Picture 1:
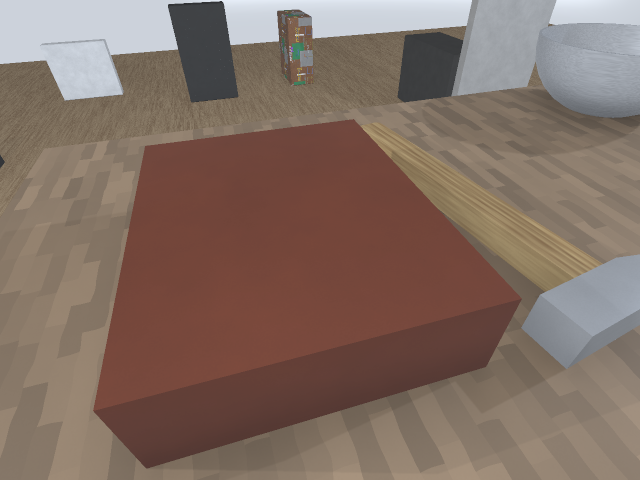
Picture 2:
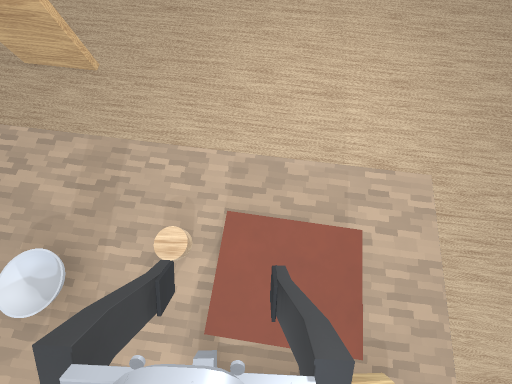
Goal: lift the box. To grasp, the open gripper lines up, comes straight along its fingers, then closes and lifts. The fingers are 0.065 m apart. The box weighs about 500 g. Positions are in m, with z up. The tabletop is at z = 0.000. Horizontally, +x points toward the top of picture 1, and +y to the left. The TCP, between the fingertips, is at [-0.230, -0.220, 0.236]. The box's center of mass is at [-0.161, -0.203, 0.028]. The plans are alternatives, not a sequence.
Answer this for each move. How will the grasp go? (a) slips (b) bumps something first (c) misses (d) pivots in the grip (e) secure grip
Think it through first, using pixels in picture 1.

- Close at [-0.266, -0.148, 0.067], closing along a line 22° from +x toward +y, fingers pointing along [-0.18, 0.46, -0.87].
Open fingertips: [107, 278] and [95, 425]
Their height above the table: 0.067 m
Way in: clear.
Between the pads: nothing. They close 0.007 m short of it.
Answer: c

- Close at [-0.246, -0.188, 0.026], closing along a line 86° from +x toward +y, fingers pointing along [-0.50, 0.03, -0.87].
Open fingertips: [173, 349] and [308, 355]
Their height above the table: 0.026 m
Way in: a finger hits the box at [175, 262].
Answer: b
